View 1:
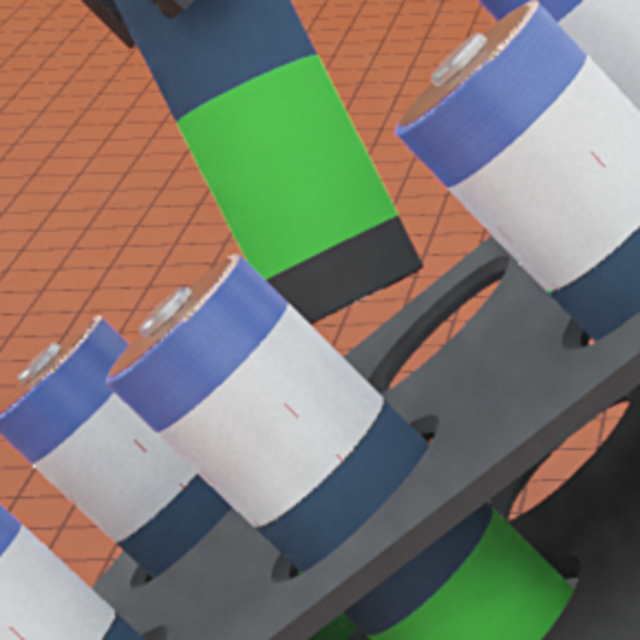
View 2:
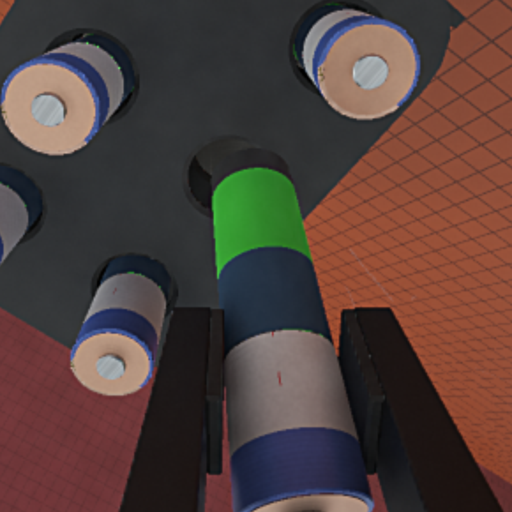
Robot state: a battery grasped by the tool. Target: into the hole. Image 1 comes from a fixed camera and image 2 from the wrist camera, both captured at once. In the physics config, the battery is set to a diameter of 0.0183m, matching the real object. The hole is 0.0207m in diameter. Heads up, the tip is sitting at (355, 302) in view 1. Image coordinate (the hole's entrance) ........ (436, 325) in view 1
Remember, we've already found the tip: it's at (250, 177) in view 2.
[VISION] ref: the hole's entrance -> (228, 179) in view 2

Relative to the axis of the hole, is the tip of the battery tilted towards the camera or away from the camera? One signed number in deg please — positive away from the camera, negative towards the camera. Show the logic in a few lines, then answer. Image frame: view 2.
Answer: Tip at (250, 177)
50 mm back along its center line: (285, 399)
If it were straight, that would be at (262, 322)
The difference has a component of 92.4 px away from the camera
At about 5.6 px/mm, that's 92.4 / 5.6 = 16.5 mm
Its tail end leans asin(16.5 / 50) = 19° that way, so its tip points towards the camera
Answer: -19

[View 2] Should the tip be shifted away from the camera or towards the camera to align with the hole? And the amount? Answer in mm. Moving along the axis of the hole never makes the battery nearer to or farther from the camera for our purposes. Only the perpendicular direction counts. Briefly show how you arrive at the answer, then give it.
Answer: View 2: tip at (250, 177), hole at (228, 179)
View 1: tip at (355, 302), hole at (436, 325)
Let g be the gap along the axis, d the offset away from view 2's camera, and s the offset to the right in view 2
s ≈ 5.2 mm
In view 2 it looks -0.5 mm out along the axis: 0.4 g + 0.92 d - 0.05 s = -0.5
In view 1 it looks 8.5 mm out along the axis: 0.98 g + 0.04 d + 0.18 s = 8.5
Solving: g = 7.9 mm, d = -3.7 mm
Answer: Away, 3.7 mm

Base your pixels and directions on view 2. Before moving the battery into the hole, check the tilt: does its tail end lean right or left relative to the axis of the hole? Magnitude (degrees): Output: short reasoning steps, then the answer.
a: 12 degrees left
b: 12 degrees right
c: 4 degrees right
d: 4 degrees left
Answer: Tip at (250, 177)
50 mm back along its center line: (285, 399)
If it were straight, that would be at (262, 322)
The difference has a component of 24.4 px right
At about 6.92 px/mm, that's 24.4 / 6.92 = 3.5 mm
Its tail end leans asin(3.5 / 50) = 4° that way, so its tip points left
Answer: c
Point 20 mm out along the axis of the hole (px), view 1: (316, 203)
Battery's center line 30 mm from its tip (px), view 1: (239, 73)
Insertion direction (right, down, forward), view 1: [0.66, 0.71, 0.25]
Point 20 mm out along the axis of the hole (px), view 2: (228, 217)
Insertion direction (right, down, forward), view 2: [0.00, -0.31, 0.95]
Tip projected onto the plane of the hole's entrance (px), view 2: (249, 165)
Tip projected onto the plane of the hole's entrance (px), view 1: (402, 349)

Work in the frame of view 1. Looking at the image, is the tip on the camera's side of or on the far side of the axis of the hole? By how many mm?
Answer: Far side, 4.2 mm
